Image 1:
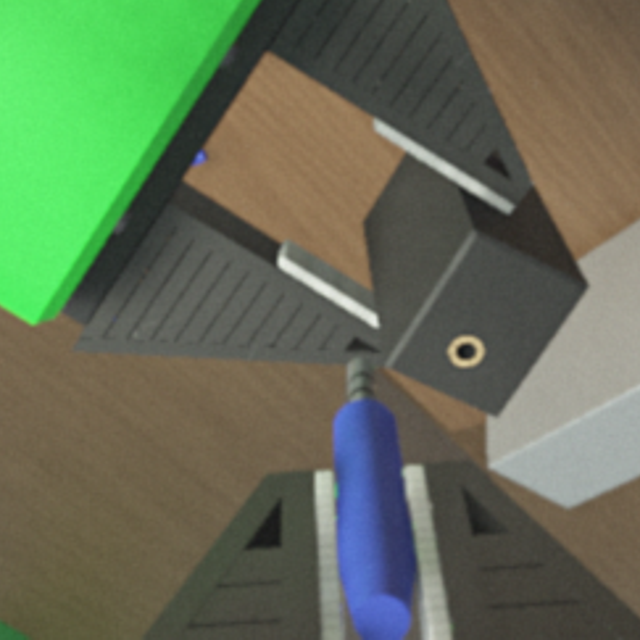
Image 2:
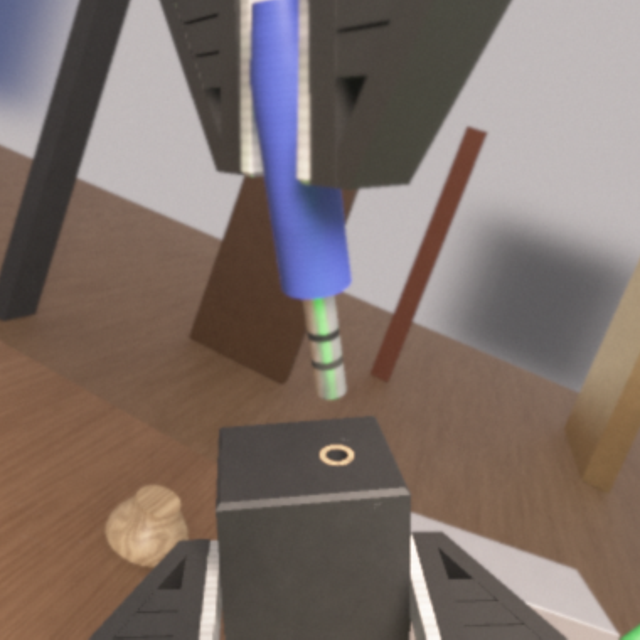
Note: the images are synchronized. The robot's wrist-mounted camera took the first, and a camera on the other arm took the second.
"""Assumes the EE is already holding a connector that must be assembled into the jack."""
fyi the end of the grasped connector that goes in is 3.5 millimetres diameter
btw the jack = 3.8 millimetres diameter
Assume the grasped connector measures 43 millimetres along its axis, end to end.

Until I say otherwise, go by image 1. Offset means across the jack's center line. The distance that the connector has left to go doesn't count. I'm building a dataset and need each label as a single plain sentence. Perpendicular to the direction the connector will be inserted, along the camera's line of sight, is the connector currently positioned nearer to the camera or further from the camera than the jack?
It is positioned nearer to the camera.

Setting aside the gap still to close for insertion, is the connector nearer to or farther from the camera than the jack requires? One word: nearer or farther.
nearer

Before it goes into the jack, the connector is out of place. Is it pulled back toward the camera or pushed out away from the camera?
Pulled back

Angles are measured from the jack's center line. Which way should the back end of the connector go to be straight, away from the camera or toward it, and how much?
Away from the camera, 8 degrees.

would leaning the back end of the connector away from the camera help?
yes

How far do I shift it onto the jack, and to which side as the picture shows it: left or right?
15.9 mm to the right

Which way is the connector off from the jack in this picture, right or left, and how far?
Left, 15.9 mm

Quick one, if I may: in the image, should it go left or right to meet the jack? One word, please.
right
